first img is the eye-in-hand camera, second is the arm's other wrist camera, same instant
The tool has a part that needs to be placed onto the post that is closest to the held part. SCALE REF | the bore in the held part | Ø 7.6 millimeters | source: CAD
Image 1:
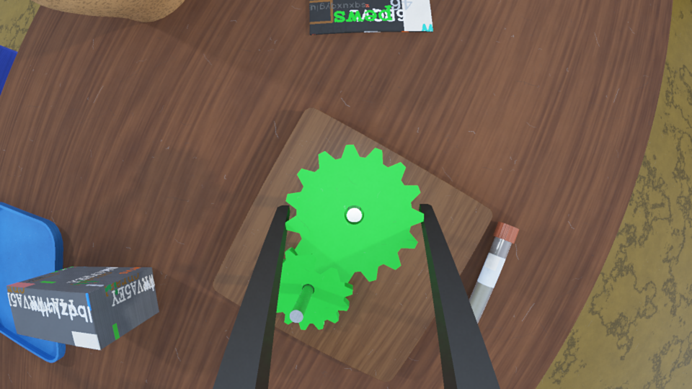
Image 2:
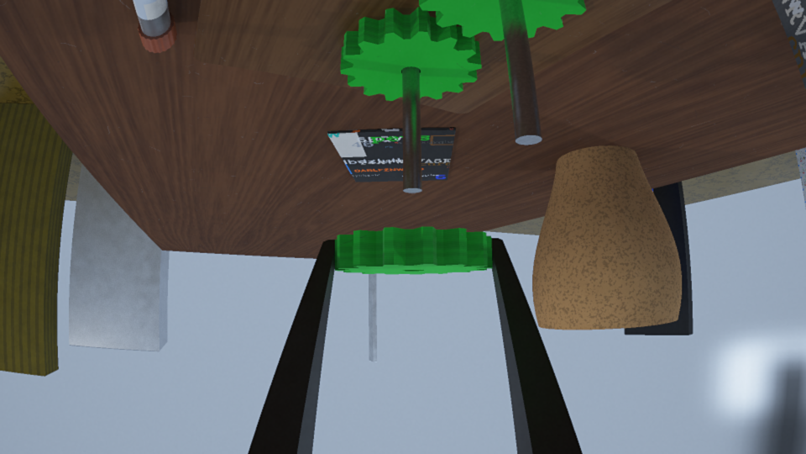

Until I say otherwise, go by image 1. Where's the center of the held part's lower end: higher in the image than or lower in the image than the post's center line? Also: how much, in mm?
2 mm higher
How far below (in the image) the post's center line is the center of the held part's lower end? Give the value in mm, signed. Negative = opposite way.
-2
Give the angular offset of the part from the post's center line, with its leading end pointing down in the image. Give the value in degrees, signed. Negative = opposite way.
0.1
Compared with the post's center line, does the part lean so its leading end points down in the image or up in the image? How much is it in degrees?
0.1° down
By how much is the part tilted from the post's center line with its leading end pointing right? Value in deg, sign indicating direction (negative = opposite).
0.0
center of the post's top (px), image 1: [354, 215]
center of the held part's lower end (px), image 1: [354, 212]
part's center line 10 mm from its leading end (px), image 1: [354, 214]
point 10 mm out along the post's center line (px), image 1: [354, 217]
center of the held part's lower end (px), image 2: [413, 239]
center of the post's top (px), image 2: [412, 190]
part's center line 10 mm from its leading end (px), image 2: [413, 267]
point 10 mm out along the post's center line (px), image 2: [412, 218]
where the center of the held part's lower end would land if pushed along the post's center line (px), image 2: [412, 192]
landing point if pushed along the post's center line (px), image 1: [354, 210]
